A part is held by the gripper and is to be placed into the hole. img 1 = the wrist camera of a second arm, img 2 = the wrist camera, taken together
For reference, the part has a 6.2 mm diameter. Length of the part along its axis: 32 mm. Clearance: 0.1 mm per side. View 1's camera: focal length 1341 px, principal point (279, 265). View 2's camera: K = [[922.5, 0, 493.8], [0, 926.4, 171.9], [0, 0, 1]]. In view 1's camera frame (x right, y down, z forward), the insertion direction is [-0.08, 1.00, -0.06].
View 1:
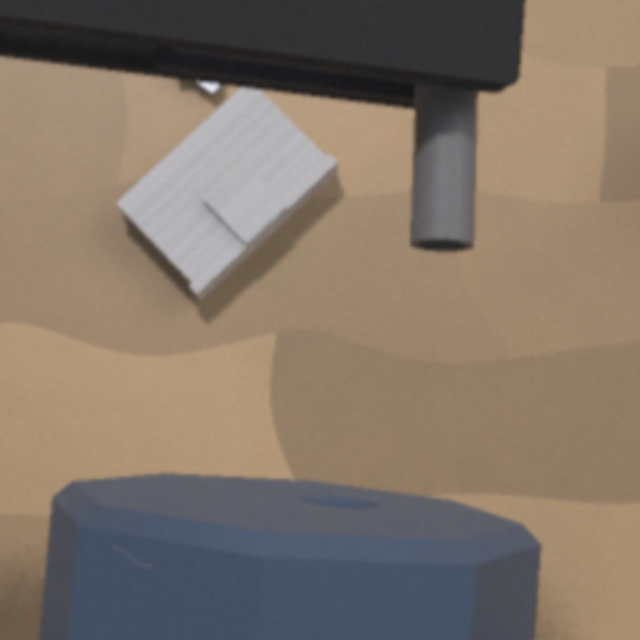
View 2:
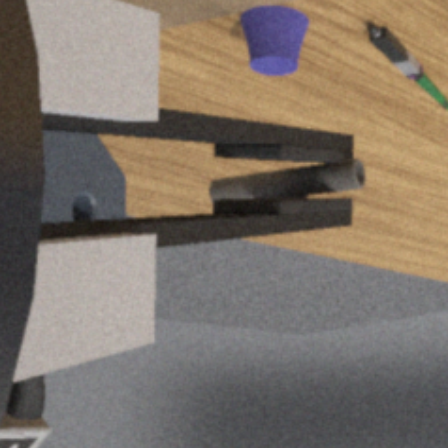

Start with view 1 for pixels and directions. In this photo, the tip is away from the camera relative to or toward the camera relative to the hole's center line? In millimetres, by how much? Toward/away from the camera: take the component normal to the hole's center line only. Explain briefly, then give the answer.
View 1: tip at (442, 245), hole at (339, 501)
View 2: tip at (217, 193), hole at (84, 210)
Let g be the gap along the axis, d the offset away from view 1's camera, and s the offset to the right in view 1
s ≈ 7.7 mm
In view 1 it looks 25.0 mm out along the axis: 0.99 g + 0.11 d = 25.0
In view 2 it looks -4.0 mm across the axis (down is positive): -0.96 d + 0.27 s = -4.0
Solving: g = 24.5 mm, d = 6.3 mm
So: away, 6.3 mm

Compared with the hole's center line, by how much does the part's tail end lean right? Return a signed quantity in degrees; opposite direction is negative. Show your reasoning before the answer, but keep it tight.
Tip at (442, 245)
10 mm back along its center line: (445, 145)
If it were straight, that would be at (449, 142)
The difference has a component of 4.2 px left
At about 10.42 px/mm, that's 4.2 / 10.42 = 0.4 mm
Its tail end leans asin(0.4 / 10) = 2° that way, so its tip points right
So: -2

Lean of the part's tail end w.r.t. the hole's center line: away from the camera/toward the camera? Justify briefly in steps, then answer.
Tip at (442, 245)
10 mm back along its center line: (445, 145)
If it were straight, that would be at (449, 142)
The difference has a component of 2.3 px away from the camera
At about 1.64 px/mm, that's 2.3 / 1.64 = 1.4 mm
Its tail end leans asin(1.4 / 10) = 8° that way, so its tip points toward the camera
So: away
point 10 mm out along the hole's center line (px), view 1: (348, 391)
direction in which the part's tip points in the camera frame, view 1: [-0.05, 0.98, -0.20]
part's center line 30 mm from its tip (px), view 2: (352, 174)
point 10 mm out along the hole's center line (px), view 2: (127, 211)
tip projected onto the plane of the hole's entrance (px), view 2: (113, 192)
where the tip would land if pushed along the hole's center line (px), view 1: (422, 502)
